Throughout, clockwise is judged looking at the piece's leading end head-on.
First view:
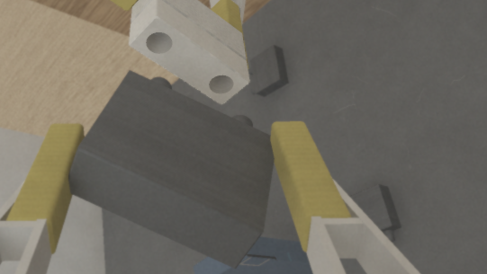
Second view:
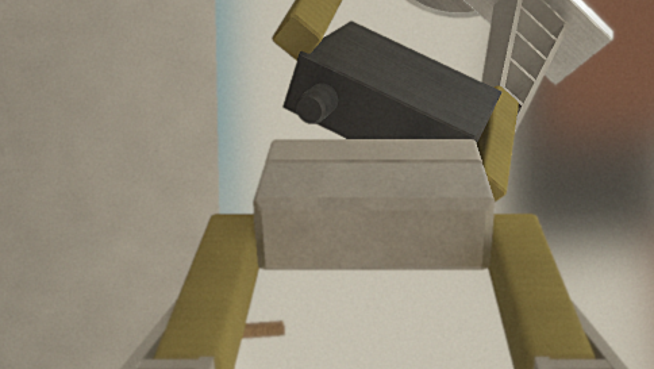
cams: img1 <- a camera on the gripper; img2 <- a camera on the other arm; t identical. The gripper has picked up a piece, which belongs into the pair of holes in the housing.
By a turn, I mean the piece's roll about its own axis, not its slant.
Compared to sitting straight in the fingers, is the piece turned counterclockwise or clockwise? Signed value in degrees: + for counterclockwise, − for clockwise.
+21
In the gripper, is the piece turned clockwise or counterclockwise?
counterclockwise
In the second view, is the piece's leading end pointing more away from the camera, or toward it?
toward
